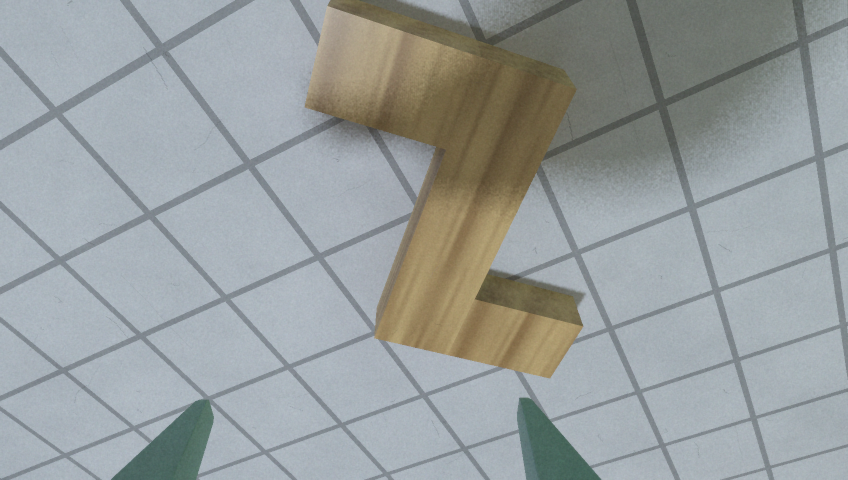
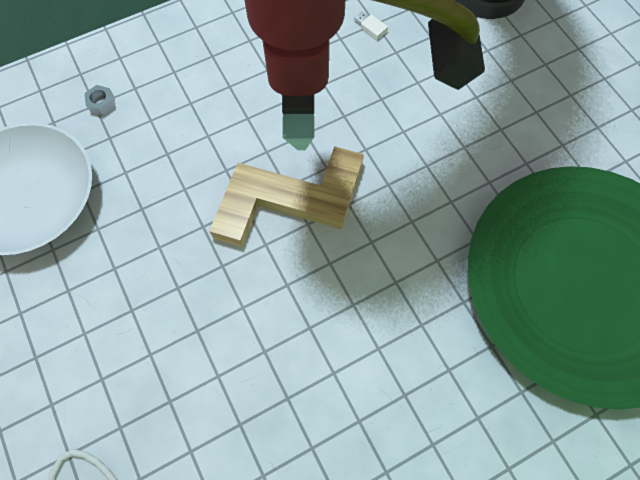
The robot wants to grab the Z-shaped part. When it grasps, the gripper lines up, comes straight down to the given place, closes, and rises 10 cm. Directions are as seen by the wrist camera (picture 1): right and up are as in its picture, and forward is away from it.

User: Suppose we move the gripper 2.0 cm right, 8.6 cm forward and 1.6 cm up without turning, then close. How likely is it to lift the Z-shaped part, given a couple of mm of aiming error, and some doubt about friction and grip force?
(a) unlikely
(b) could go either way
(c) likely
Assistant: a

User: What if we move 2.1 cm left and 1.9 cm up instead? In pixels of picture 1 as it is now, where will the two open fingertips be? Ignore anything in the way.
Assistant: (106, 313) and (413, 312)

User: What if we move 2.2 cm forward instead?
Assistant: (245, 381) and (502, 379)

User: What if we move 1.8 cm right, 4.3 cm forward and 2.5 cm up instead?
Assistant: (334, 269) and (557, 269)

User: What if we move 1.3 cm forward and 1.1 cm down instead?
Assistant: (233, 439) and (508, 437)

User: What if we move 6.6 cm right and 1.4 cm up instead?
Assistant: (543, 340) and (846, 338)

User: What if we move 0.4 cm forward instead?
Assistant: (219, 402) and (514, 400)
